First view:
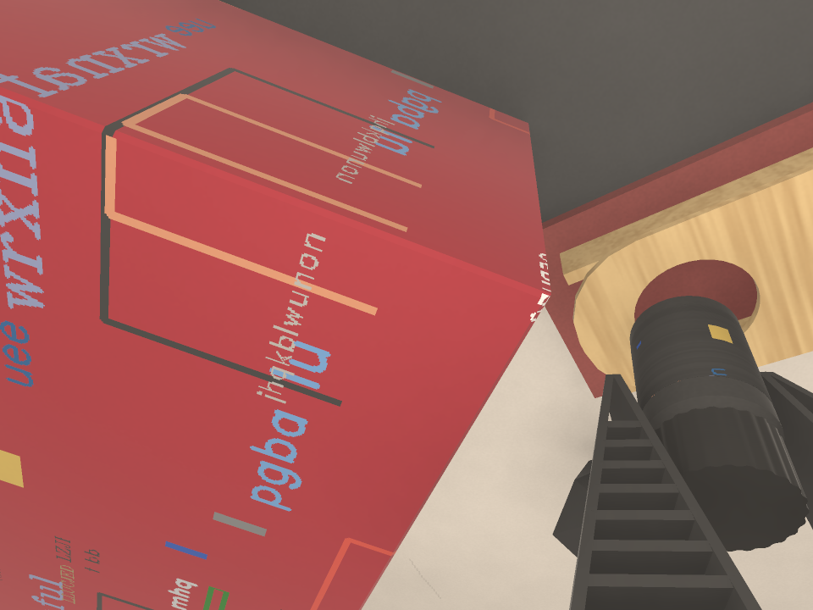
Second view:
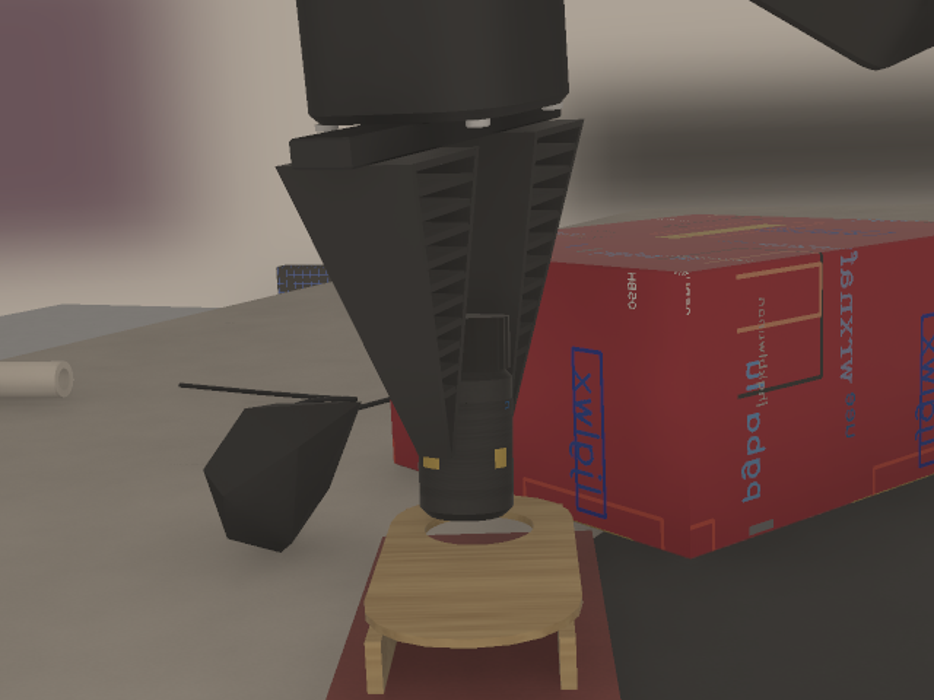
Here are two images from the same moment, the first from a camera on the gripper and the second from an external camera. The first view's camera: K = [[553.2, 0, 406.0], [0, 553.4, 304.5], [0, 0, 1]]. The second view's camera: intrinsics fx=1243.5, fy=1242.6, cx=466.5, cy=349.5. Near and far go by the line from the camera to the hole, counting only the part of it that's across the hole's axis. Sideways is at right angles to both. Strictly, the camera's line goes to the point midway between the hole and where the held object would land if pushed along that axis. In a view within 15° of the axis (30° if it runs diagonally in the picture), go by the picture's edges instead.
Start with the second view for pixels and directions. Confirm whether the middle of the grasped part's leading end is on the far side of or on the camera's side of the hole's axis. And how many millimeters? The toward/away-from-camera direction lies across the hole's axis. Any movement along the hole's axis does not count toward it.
4 mm to the far side

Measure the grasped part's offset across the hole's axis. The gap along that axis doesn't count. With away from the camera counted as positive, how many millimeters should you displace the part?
-4 mm

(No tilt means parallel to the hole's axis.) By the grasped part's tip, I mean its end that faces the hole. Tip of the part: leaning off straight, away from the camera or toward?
Toward

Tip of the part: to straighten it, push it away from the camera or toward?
Away
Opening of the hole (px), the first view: (695,310)
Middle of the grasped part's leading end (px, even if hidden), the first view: (682,332)
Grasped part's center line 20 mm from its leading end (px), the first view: (698,394)
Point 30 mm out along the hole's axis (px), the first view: (744,406)
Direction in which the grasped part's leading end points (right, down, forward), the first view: [0.24, -0.56, 0.80]
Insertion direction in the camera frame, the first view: [0.14, -0.55, 0.82]
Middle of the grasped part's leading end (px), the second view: (466,513)
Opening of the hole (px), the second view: (479,527)
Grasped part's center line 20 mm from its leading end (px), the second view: (465,428)
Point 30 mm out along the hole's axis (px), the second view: (473,399)
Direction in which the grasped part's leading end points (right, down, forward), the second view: [0.01, 1.00, 0.08]
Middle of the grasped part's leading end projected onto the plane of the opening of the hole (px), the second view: (467,521)
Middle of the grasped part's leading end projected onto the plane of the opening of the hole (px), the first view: (679,327)
